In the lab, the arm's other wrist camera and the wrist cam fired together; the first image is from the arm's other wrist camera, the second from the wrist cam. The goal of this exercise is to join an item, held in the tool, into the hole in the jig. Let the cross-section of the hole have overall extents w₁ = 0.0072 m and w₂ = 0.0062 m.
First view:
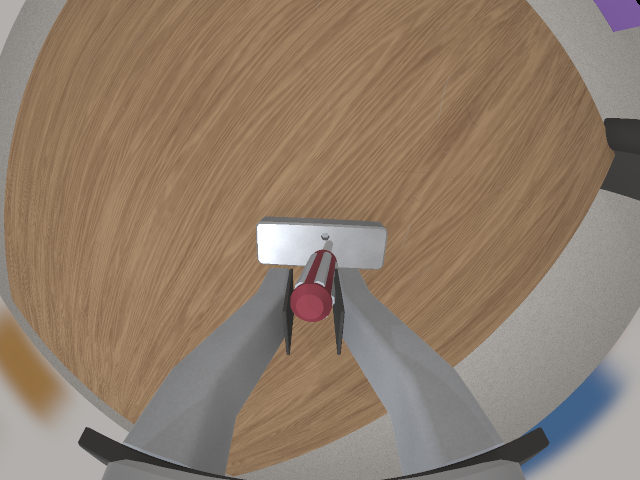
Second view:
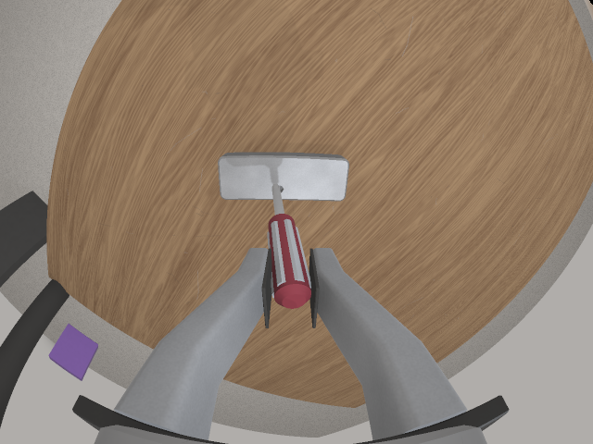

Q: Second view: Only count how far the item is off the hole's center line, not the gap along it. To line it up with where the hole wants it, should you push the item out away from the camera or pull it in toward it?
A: Push out
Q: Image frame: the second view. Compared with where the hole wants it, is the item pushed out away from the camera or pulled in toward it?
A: Pulled in
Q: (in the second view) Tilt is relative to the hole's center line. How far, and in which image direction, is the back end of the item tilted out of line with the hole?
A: 5° to the right
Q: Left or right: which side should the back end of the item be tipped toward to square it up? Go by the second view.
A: Left
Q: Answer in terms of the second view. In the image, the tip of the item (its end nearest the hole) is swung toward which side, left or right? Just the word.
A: left
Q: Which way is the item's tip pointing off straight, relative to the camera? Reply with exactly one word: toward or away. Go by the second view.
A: toward
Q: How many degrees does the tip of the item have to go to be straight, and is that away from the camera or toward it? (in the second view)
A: 7°, away from the camera
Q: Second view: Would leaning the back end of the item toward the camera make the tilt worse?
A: No
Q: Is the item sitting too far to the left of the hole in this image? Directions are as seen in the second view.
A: Yes
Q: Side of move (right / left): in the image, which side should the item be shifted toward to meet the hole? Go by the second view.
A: Right
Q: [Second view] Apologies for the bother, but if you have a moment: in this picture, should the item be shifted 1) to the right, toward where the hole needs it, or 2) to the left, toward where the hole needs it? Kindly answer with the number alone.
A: 1
